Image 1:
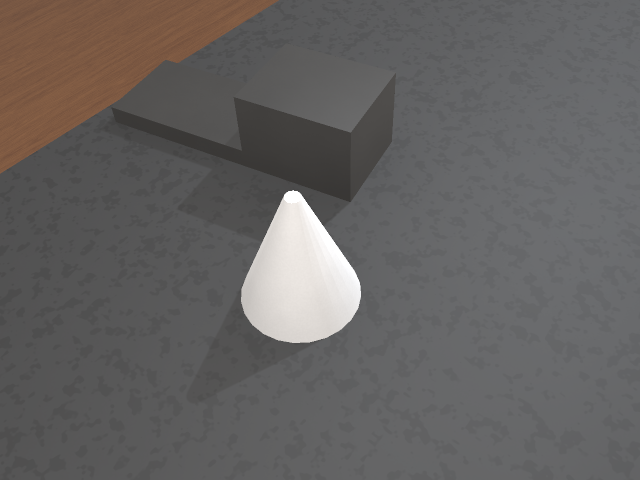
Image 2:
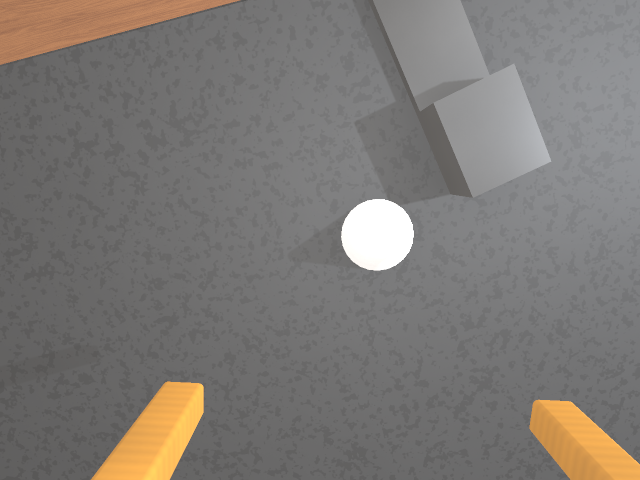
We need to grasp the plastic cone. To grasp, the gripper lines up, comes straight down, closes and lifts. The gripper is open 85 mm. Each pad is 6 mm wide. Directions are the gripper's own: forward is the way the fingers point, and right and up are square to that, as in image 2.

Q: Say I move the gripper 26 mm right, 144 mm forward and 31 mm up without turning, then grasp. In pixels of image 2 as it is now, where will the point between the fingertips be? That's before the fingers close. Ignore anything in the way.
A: [387, 224]

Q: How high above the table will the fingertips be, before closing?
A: 35 mm

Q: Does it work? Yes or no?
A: No

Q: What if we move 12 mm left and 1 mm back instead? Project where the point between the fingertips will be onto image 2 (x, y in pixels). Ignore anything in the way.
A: [319, 407]

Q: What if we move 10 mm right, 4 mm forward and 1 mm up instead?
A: [404, 396]

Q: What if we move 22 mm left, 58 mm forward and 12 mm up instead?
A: [297, 292]

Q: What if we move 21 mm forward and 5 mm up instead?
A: [361, 353]

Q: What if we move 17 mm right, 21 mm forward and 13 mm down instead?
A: [410, 407]

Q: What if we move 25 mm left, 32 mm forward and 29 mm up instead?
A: [285, 264]

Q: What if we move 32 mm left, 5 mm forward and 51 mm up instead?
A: [251, 202]

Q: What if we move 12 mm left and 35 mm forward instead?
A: [322, 347]
